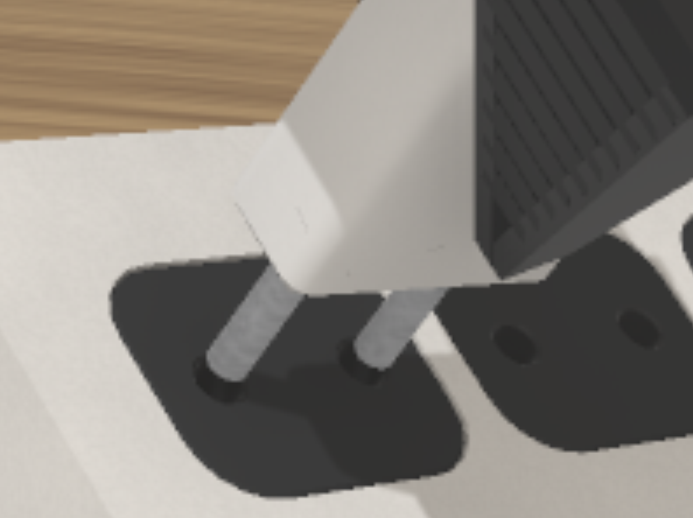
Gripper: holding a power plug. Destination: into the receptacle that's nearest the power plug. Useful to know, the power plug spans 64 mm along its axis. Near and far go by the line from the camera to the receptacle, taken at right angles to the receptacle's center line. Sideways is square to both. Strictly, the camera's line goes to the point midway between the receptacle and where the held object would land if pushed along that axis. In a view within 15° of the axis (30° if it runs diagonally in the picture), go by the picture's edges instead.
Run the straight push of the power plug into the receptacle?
No. Roll the power plug 2 degrees counterclockwise, as seen from its rear end. Then slide it straight in.
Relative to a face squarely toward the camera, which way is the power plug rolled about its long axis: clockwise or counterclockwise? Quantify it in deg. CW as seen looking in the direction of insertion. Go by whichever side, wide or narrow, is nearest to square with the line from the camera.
35 degrees clockwise
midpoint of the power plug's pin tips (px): (298, 361)
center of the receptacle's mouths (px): (293, 370)
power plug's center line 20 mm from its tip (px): (396, 227)
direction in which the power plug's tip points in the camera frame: [-0.53, 0.59, 0.61]
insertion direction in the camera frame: [-0.54, 0.58, 0.61]
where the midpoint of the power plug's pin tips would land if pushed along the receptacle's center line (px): (291, 370)
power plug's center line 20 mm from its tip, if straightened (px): (397, 229)
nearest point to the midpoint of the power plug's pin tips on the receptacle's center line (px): (300, 361)
